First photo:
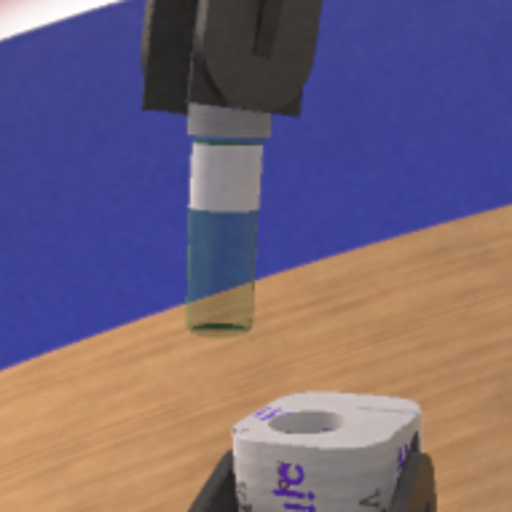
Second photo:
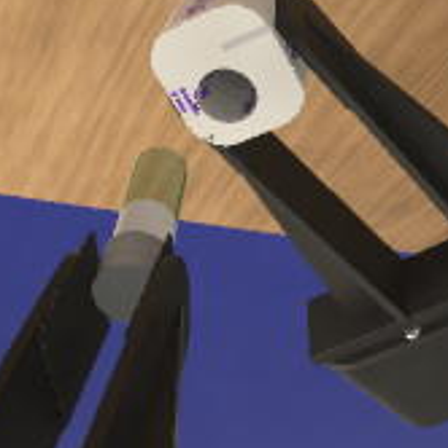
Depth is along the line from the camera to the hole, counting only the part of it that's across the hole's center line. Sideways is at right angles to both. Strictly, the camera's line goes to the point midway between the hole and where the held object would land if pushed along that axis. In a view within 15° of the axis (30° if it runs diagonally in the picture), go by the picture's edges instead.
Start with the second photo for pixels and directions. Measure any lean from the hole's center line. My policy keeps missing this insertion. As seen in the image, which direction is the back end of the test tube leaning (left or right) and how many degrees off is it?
Right, 4 degrees
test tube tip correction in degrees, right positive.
4
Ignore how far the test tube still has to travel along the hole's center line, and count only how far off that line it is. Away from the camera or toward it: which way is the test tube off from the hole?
away
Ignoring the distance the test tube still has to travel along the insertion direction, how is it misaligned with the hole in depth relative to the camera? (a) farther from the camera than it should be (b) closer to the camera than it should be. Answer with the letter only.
a
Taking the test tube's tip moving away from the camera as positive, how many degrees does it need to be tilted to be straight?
-3°
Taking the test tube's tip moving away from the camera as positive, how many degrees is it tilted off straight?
3°
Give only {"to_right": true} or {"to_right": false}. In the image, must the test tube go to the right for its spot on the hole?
{"to_right": true}
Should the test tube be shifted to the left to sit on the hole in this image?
No
